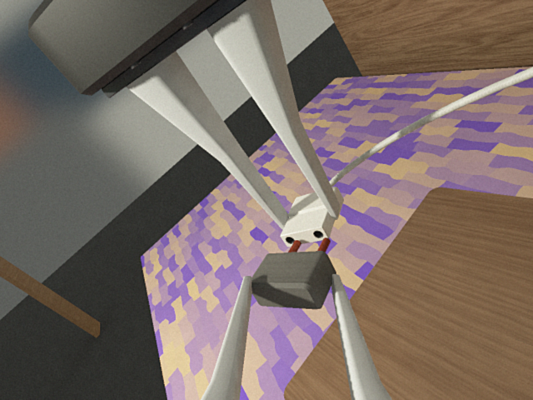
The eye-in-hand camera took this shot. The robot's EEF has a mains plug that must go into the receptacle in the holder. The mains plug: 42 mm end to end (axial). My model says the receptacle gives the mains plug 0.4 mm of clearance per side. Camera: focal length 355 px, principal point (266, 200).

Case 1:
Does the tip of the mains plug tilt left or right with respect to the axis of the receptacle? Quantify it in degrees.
right, 6 degrees
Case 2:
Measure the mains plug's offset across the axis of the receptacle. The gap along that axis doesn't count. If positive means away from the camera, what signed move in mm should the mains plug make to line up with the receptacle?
+2.1 mm
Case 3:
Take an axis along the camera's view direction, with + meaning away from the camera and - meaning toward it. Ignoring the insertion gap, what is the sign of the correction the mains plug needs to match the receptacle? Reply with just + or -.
+
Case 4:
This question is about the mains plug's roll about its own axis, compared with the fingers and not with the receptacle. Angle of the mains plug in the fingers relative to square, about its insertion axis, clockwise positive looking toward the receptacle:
-26°
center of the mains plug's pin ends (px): (312, 241)
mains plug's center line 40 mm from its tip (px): (283, 294)
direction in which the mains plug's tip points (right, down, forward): [0.44, -0.57, 0.69]
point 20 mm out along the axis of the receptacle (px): (293, 262)
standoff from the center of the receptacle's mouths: 2.3 mm
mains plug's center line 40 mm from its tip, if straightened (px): (291, 296)
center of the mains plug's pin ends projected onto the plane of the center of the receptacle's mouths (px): (313, 238)
